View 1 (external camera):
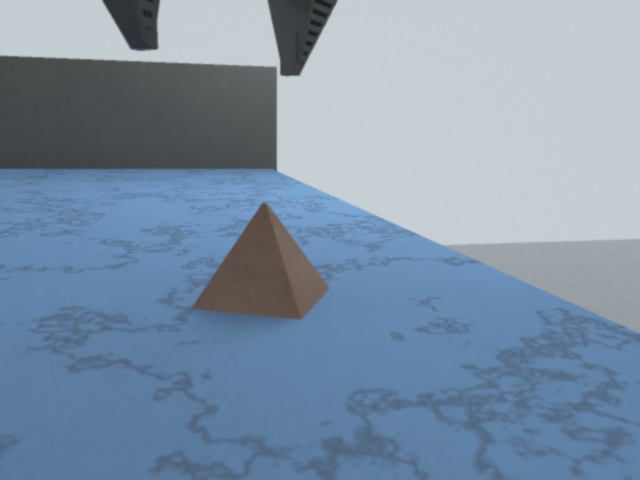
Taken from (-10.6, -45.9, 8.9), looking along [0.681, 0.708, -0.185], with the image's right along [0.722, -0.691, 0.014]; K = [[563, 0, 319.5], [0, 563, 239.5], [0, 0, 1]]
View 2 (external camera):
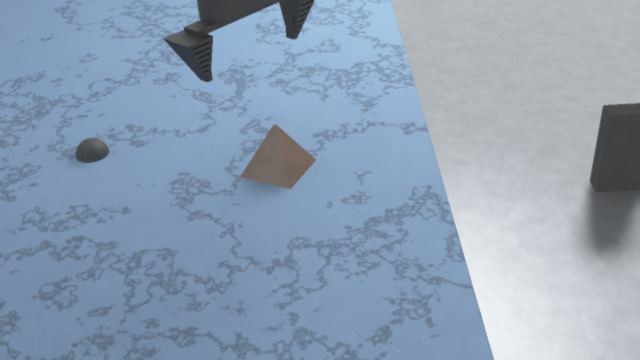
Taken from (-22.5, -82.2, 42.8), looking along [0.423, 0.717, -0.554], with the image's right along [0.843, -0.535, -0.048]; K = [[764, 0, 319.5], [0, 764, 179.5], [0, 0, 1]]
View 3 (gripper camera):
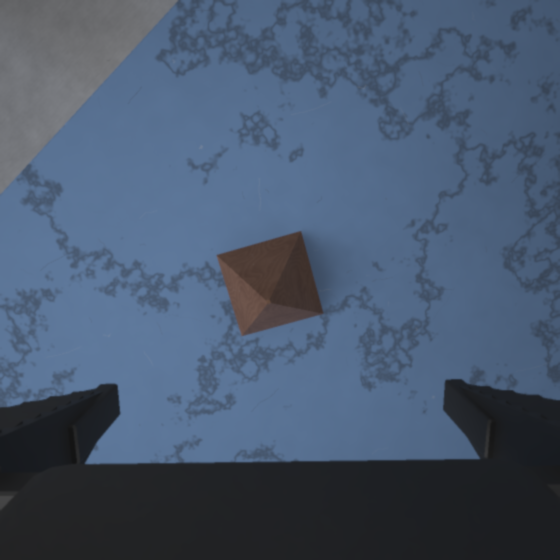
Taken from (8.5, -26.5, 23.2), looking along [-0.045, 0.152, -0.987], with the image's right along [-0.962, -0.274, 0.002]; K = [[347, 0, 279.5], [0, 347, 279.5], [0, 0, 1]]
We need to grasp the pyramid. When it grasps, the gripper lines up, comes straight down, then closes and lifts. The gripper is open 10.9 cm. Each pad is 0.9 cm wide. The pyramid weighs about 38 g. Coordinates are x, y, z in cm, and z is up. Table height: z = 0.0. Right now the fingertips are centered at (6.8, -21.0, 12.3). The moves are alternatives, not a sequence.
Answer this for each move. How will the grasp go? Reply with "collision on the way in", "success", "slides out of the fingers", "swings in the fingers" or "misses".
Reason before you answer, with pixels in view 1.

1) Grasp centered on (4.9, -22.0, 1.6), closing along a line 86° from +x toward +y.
Open fingertips: (165, 258) and (275, 301)
Their height above the table: 1.6 cm
Way in: clear.
The fingers overlap it by 0.3 cm from their tips.
They meet a corner or a slope.
That's too steep for friction to hold.
Answer: slides out of the fingers

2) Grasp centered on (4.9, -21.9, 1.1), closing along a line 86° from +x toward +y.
Open fingertips: (165, 266) and (274, 312)
Their height above the table: 1.1 cm
Way in: clear.
The fingers overlap it by 0.7 cm from their tips.
They meet a corner or a slope.
That's too steep for friction to hold.
Answer: slides out of the fingers
